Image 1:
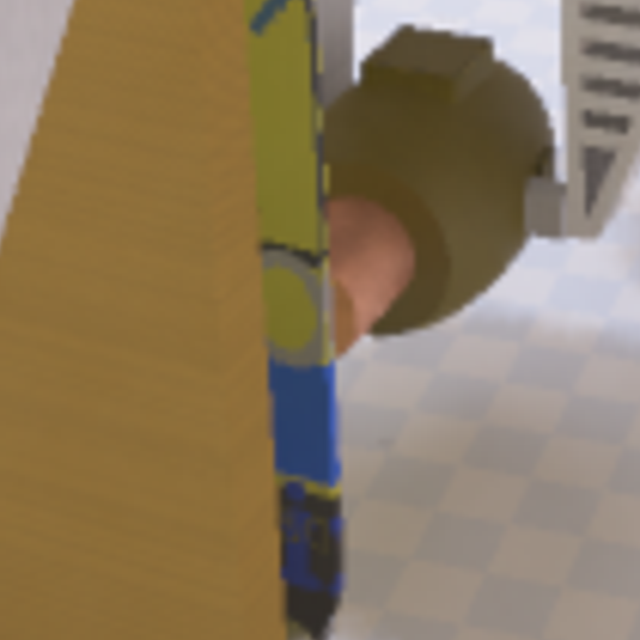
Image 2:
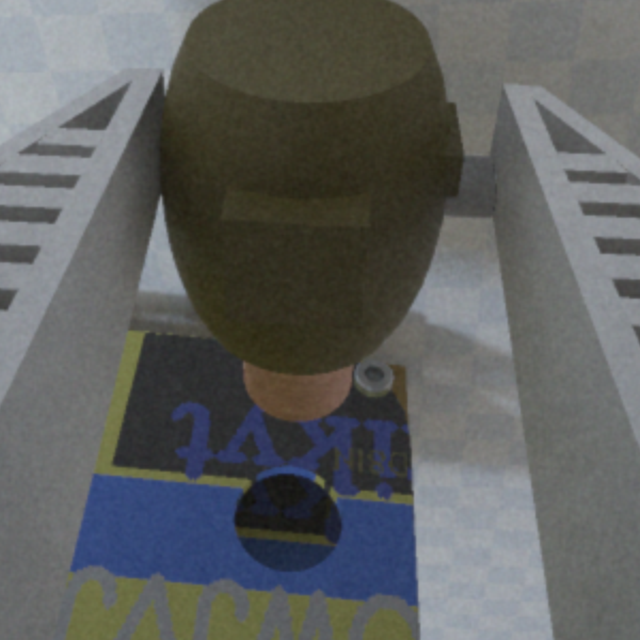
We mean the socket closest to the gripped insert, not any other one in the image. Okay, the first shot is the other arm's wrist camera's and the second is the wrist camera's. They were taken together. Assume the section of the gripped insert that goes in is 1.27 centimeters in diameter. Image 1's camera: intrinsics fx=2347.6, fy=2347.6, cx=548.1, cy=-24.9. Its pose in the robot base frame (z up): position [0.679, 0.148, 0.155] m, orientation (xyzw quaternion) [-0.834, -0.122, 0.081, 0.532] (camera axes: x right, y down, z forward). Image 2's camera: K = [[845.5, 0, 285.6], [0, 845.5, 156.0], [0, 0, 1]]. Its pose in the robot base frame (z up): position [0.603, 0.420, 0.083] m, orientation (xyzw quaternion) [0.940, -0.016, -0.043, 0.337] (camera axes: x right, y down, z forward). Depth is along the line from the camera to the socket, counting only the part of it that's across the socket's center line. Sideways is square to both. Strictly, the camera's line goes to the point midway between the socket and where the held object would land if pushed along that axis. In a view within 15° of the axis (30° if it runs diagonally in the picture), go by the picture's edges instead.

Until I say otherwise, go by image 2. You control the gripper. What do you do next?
Tilt the gripped insert's rear end 3.1 degrees right and 2.8 degrees toward the camera, pivoting on its tip. Move the gripped insert 0.9 mm right and 4.4 mm toward the camera. Then push it straight in.
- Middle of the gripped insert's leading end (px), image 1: [303, 309]
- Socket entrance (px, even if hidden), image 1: [181, 402]
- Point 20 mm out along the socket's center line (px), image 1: [286, 295]
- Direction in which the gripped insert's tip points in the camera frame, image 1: [-0.35, 0.35, -0.87]
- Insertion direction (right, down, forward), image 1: [-0.40, 0.39, -0.83]
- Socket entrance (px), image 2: [288, 516]
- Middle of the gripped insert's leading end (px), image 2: [297, 378]
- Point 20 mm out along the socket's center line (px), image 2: [298, 432]
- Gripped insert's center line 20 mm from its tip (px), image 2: [301, 254]
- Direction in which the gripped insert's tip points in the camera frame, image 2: [-0.01, 0.80, 0.60]
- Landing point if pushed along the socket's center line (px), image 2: [285, 484]
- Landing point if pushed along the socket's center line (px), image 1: [178, 440]
